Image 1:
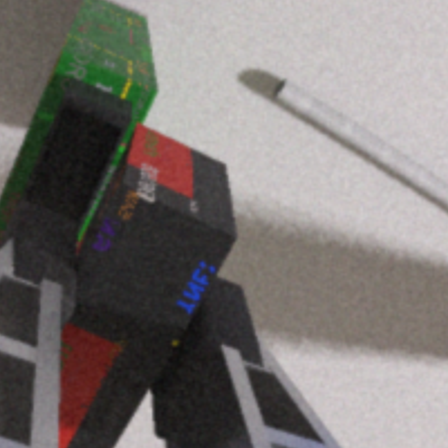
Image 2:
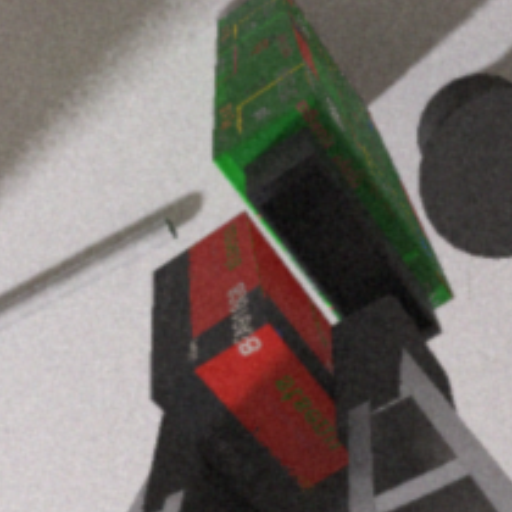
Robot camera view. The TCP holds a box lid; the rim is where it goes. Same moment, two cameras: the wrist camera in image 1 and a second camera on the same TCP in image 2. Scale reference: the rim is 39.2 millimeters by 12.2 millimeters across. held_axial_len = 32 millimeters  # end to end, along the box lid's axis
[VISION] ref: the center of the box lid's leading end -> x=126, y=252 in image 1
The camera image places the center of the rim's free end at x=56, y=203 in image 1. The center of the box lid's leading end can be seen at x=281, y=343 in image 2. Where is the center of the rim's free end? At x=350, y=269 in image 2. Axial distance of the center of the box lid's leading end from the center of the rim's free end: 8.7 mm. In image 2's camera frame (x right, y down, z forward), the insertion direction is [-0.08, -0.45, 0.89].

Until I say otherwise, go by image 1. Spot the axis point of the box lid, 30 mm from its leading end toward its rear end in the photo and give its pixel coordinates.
x=109, y=340
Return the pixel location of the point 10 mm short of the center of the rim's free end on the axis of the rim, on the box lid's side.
x=51, y=224
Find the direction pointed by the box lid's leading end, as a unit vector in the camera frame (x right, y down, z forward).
[0.11, -0.32, 0.94]
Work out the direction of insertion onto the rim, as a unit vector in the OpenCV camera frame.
[0.04, -0.34, 0.94]
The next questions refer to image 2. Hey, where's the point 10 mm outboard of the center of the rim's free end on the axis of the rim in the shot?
x=359, y=302
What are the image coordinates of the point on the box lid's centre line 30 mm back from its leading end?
x=311, y=471
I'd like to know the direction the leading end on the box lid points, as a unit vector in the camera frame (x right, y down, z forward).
[-0.14, -0.40, 0.90]
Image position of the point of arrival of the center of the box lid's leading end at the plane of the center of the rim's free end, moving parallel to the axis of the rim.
x=278, y=312
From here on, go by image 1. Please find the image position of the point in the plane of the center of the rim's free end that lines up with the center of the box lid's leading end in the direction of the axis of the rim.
x=126, y=232
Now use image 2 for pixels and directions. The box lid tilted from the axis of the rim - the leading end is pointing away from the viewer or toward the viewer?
away
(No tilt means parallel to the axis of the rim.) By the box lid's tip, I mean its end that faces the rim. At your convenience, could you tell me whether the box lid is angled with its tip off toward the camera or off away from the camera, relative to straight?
Away
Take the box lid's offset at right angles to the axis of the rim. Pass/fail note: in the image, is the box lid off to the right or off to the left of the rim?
Off to the left
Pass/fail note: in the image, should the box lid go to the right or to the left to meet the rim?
To the right
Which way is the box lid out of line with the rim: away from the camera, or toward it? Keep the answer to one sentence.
It is out of line away from the camera.
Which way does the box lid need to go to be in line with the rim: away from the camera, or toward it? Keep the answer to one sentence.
It needs to go toward the camera.
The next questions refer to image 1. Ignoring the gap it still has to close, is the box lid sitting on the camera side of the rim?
No
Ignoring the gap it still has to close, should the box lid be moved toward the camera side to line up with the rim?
Yes
